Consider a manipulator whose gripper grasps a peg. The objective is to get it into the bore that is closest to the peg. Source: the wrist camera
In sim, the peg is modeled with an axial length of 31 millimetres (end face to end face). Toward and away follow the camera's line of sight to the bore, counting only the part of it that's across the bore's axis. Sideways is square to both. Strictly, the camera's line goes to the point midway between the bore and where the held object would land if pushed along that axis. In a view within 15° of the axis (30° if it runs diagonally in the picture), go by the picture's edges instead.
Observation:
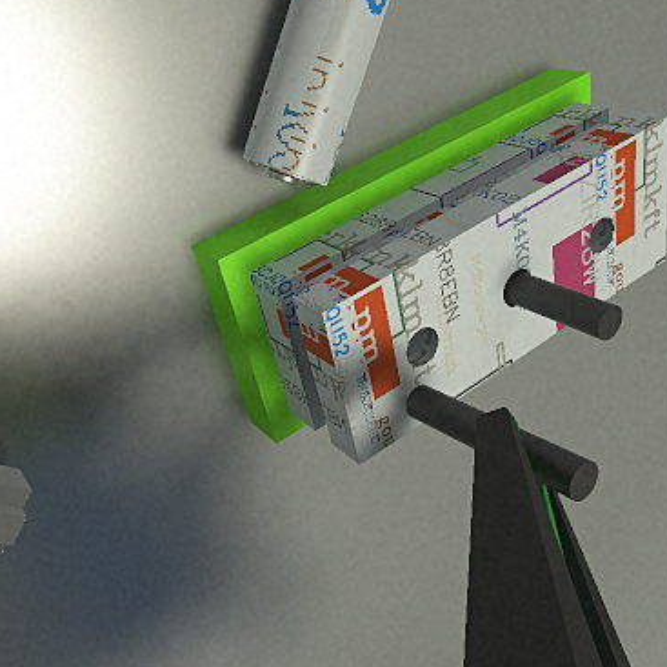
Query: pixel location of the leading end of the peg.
(419, 401)
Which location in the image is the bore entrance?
(422, 347)
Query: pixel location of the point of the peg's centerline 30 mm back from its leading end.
(577, 478)
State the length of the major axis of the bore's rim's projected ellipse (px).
42 px
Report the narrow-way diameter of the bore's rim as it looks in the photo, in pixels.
28 px
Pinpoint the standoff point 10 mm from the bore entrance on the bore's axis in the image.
(467, 370)
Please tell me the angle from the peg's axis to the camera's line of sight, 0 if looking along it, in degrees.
48°
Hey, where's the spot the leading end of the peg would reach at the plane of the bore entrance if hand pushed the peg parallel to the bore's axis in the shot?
(408, 394)
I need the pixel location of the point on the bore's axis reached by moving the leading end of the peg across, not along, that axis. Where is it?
(433, 352)
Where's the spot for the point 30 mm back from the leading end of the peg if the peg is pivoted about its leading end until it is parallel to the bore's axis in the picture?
(574, 494)
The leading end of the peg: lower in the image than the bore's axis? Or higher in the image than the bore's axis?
Lower
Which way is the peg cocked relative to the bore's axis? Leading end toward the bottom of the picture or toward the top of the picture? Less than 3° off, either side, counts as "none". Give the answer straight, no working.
Down
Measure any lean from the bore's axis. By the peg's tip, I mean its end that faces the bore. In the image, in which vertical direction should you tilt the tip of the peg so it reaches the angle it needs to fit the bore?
Up
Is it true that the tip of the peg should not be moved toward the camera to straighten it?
No
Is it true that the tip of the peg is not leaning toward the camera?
Yes
